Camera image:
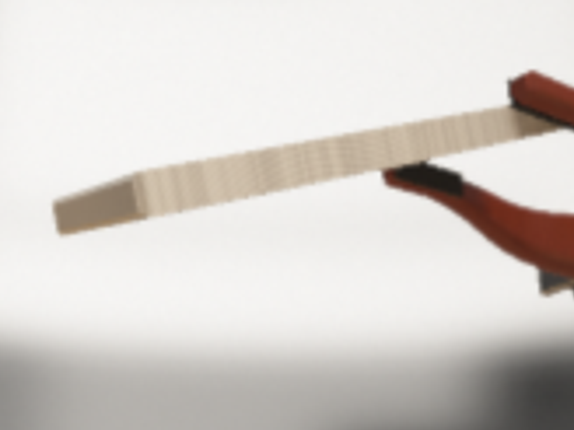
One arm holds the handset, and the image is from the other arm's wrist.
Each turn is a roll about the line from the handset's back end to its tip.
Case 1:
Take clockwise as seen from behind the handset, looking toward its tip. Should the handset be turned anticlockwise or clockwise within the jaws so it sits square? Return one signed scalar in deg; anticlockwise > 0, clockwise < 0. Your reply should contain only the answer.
-13
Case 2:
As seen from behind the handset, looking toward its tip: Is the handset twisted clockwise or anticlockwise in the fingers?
anticlockwise
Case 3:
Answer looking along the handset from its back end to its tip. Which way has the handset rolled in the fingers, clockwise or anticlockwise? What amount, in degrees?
13° anticlockwise
